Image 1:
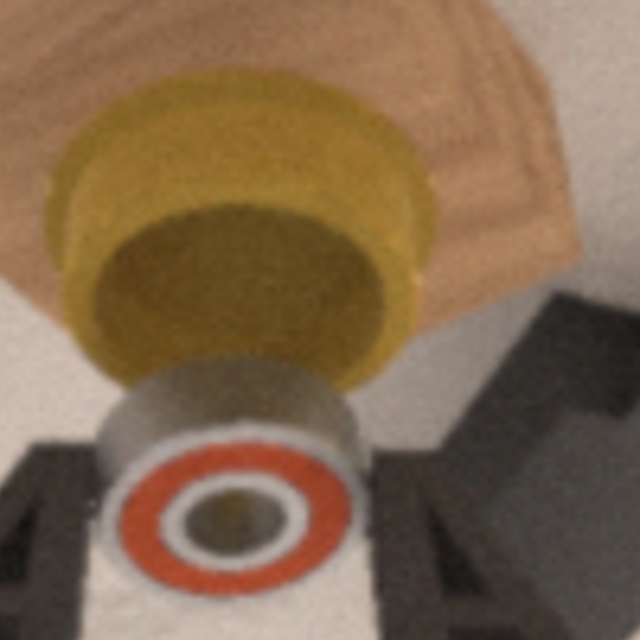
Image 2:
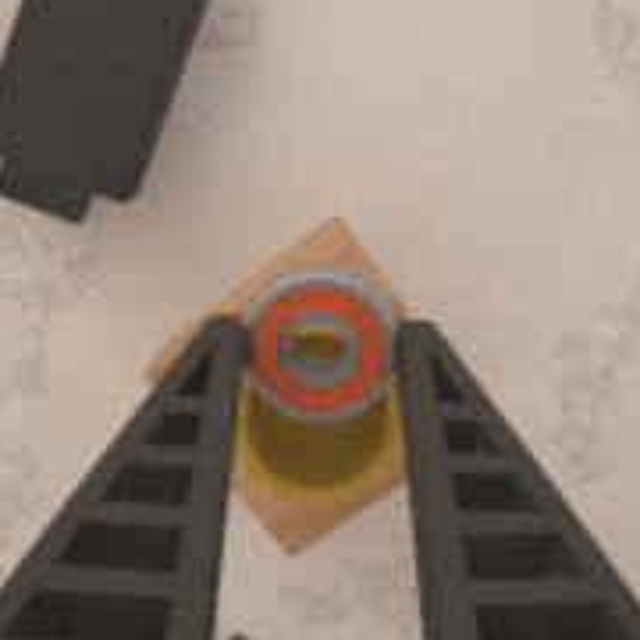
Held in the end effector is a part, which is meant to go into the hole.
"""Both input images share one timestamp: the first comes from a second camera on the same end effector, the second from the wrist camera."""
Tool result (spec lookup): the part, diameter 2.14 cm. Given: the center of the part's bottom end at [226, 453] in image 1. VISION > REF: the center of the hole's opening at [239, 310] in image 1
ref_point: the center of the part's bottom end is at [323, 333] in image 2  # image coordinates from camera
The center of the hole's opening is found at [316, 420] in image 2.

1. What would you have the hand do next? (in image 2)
Swing the part's back end 6 degrees right and 6 degrees up in the image, pivoting on its leading end. Shift the part 0.09 cm left and 1.39 cm down in the image. Then slide it straight in.
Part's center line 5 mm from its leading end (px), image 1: [232, 498]
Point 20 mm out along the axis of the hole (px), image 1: [237, 525]
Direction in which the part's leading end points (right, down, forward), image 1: [-0.08, -0.68, 0.73]
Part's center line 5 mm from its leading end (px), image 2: [320, 344]
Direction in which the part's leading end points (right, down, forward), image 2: [0.10, -0.25, 0.96]
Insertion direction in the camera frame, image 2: [0.00, -0.15, 0.99]
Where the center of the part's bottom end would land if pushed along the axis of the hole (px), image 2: [323, 329]
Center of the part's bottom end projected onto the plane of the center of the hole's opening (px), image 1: [227, 427]
